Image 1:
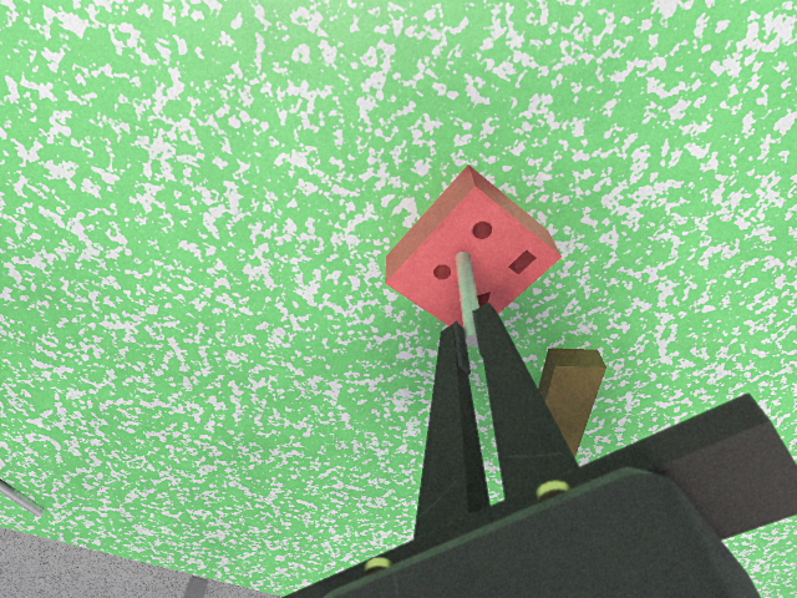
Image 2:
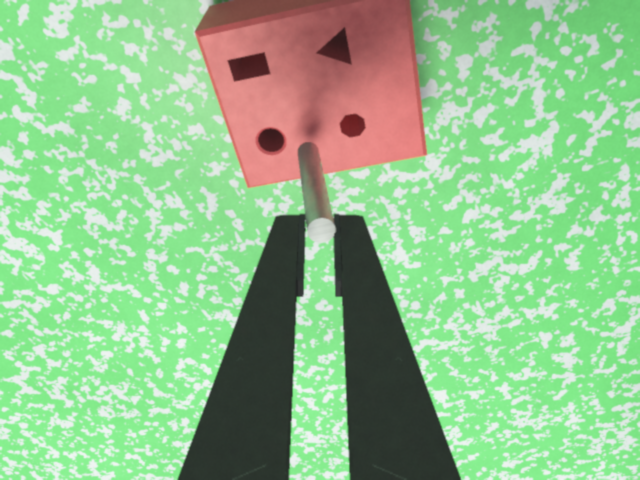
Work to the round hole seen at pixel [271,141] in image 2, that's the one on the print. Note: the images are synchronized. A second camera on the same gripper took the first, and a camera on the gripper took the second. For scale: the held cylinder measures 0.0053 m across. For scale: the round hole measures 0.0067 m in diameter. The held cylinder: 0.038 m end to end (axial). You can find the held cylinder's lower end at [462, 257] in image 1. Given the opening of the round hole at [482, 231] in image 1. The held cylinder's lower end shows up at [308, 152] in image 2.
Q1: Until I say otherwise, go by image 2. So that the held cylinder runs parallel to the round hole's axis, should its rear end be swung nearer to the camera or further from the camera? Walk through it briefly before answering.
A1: If it were straight, the held cylinder would be seen about 28° from end-on
It's seen about 22° from end-on
Its rear end leans 28 - 22 = 6° nearer to the camera, so its tip points further from the camera
So: Further

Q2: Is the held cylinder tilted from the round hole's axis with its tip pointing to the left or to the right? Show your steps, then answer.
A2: Tip at [308, 152]
30 mm back along its center line: [317, 209]
If it were straight, that would be at [304, 223]
The difference has a component of 11.2 px to the right
At about 5.01 px/mm, that's 11.2 / 5.01 = 2.2 mm
Its rear end leans asin(2.2 / 30) = 4° that way, so its tip points to the left
So: Left

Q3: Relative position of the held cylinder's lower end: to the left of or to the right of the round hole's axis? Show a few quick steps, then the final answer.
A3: Tip at [308, 152], round hole at [271, 141]
Gap along the axis ≈ 6.7 mm
Pushed straight in, it lands at [308, 139]
Its miss has a component of 37.3 px to the right
Scale that way ≈ 3.97 px/mm
Offset = 37.3 / 3.97 = 9.4 mm
So: Right

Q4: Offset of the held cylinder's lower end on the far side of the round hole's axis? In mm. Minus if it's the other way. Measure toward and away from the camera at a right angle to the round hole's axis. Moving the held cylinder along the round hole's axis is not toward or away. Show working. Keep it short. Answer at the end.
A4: Image 2: tip at [308, 152], round hole at [271, 141]
Image 1: tip at [462, 257], round hole at [482, 231]
Let g be the gap along the axis, d the offset away from image 2's camera, and s the offset to the right in image 2
s ≈ 9.4 mm
In image 2 it looks 0.9 mm out along the axis: 0.47 g + 0.88 d - 0.06 s = 0.9
In image 1 it looks 6.5 mm out along the axis: 0.47 g - 0.86 d + 0.19 s = 6.5
Solving: g = 6.6 mm, d = -1.9 mm
So: -1.9

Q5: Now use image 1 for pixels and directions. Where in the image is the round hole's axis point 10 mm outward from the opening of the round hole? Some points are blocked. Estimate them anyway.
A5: [486, 245]

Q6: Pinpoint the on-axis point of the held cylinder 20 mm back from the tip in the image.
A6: [468, 297]

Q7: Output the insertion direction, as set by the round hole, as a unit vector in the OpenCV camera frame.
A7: [0.01, -0.56, 0.83]

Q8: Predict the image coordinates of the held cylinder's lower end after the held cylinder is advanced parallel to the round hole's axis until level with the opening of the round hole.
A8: [460, 248]
